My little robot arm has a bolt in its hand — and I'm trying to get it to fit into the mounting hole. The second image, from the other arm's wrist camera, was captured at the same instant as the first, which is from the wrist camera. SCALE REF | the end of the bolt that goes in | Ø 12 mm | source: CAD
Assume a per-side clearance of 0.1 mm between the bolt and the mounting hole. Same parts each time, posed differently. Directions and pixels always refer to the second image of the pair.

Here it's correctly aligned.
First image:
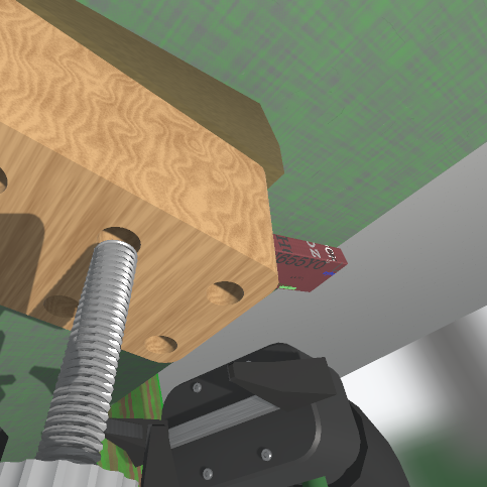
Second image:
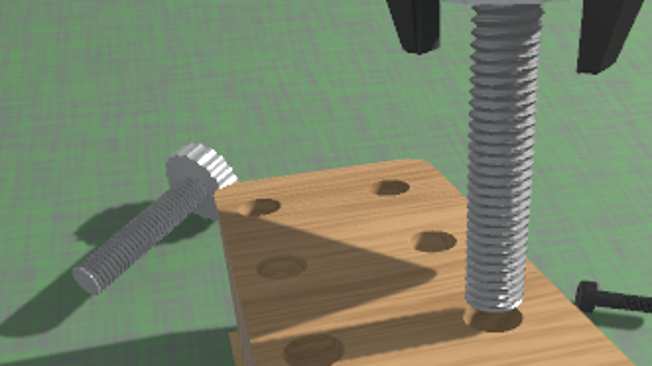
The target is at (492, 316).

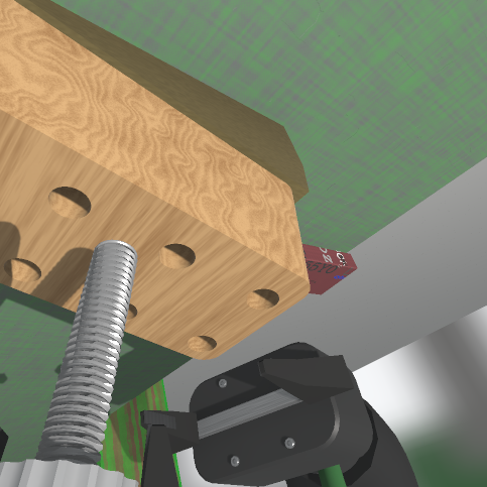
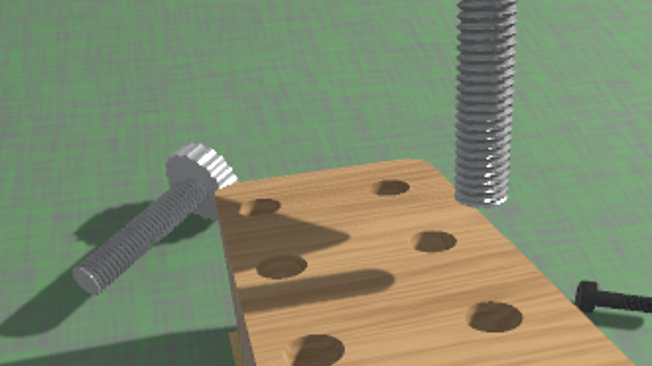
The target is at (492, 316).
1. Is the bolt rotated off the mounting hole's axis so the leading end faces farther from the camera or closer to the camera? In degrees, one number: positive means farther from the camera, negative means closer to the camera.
0

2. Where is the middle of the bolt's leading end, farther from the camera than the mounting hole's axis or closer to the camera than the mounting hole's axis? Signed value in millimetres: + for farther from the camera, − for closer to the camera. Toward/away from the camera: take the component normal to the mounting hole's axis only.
+23.0
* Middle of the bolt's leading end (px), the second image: (480, 197)

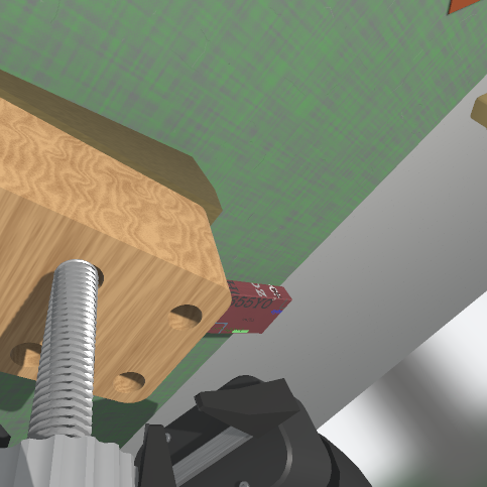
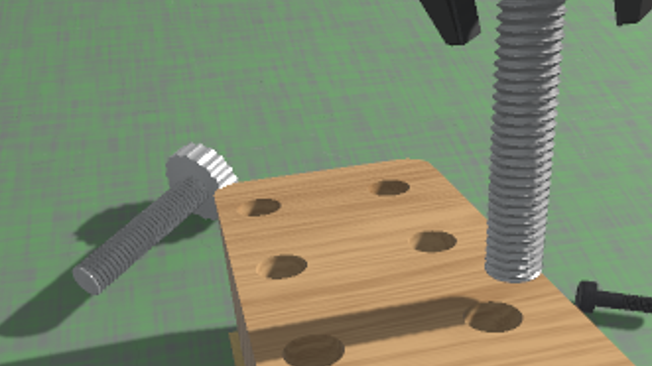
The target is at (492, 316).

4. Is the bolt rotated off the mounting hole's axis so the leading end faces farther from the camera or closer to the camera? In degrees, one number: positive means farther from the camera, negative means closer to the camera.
0

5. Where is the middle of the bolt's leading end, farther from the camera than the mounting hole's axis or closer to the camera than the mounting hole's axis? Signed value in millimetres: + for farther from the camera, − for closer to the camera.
+6.8
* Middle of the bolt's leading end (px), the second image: (512, 270)

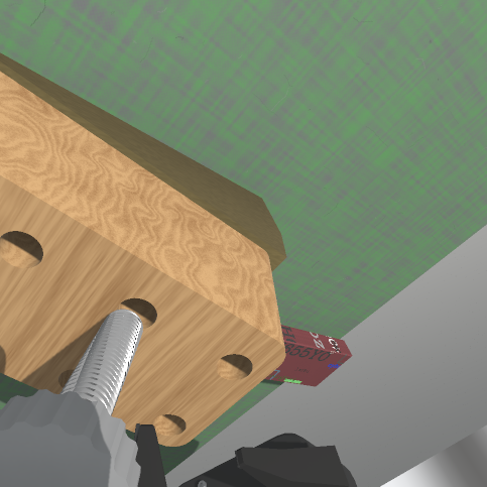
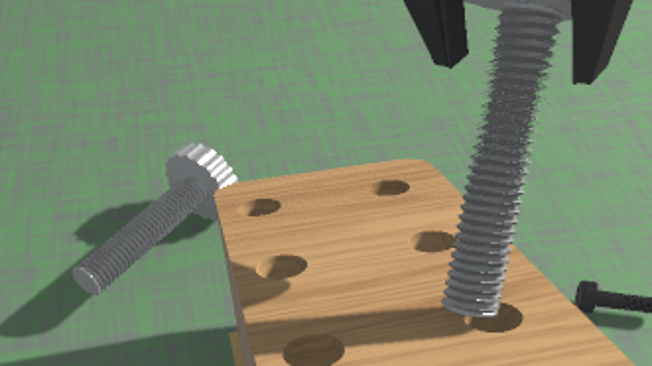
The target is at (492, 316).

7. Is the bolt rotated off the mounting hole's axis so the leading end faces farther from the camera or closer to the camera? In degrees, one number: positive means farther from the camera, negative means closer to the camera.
-16

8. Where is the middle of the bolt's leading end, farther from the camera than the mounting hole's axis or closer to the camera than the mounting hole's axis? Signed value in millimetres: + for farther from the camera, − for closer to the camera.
-0.8
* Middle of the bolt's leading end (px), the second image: (469, 308)

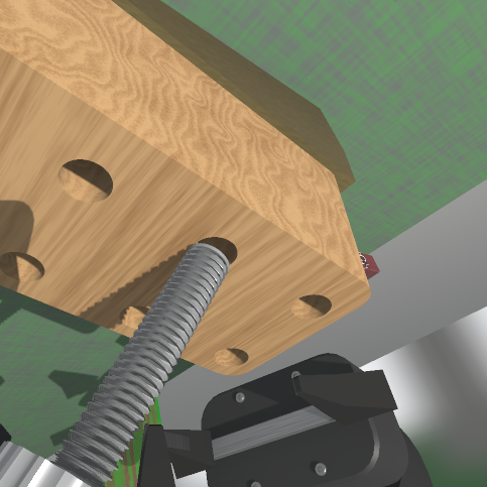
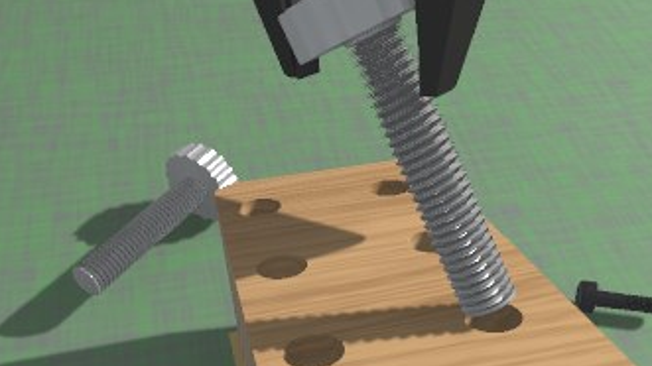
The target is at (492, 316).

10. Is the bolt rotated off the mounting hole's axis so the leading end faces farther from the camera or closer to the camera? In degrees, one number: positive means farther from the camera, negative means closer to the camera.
-8

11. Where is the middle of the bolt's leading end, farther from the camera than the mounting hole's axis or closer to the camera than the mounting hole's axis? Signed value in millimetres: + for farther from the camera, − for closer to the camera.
+1.2
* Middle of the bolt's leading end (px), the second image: (489, 303)
